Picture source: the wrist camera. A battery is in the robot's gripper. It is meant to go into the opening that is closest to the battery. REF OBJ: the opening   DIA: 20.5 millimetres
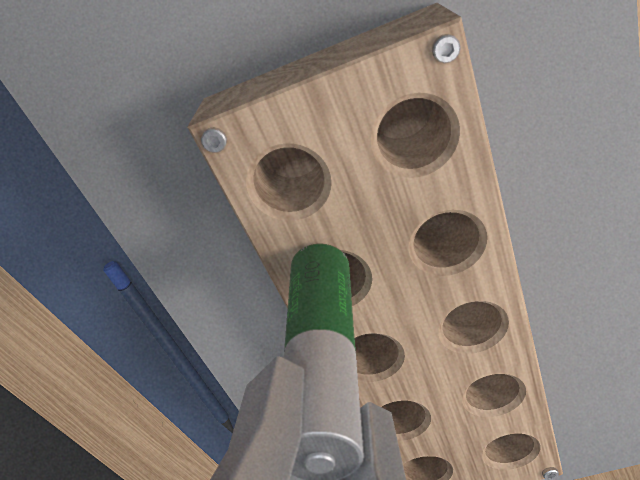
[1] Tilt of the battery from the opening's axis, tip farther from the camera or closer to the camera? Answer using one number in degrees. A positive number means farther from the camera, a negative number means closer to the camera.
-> -3

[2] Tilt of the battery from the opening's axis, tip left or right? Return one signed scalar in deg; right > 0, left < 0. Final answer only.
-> 2

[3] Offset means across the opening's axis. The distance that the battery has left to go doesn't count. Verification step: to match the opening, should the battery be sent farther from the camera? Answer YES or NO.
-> YES

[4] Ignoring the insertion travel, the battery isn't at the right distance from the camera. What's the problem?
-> It's too close to the camera.

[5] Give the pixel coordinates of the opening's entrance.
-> (334,281)

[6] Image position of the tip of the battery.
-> (320,266)

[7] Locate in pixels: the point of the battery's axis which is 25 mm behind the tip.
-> (319,323)

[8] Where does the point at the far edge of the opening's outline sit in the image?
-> (335,305)

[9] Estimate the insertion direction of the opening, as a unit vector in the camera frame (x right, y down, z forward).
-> [-0.03, -0.52, 0.85]

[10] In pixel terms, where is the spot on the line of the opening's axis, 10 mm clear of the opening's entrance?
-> (336,300)

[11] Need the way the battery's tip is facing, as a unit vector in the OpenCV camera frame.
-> [0.00, -0.57, 0.82]

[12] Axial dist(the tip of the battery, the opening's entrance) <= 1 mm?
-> yes

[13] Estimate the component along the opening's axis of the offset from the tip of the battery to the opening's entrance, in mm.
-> 1

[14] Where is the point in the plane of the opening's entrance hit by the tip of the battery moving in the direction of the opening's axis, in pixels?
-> (319,265)
